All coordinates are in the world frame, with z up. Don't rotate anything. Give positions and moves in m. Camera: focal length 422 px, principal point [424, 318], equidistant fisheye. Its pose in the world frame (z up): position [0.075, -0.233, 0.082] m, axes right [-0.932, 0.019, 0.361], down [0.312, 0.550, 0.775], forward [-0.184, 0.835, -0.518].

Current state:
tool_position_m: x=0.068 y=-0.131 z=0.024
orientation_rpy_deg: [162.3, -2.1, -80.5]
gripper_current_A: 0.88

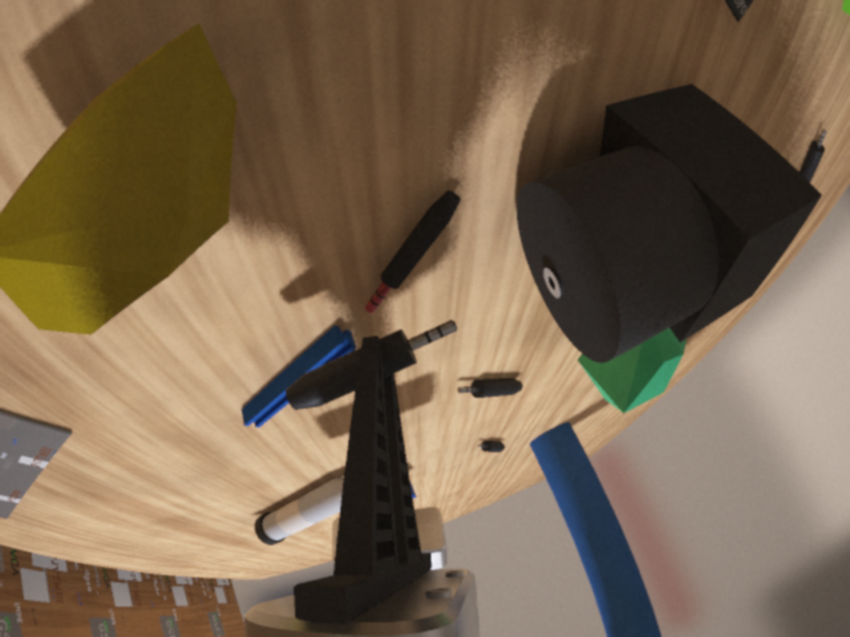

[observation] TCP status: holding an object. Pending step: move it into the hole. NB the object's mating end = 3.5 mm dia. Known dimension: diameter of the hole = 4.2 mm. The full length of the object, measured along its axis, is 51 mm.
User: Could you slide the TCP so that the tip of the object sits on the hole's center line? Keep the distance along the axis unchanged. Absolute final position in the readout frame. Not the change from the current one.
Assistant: x=0.068 y=-0.130 z=0.024
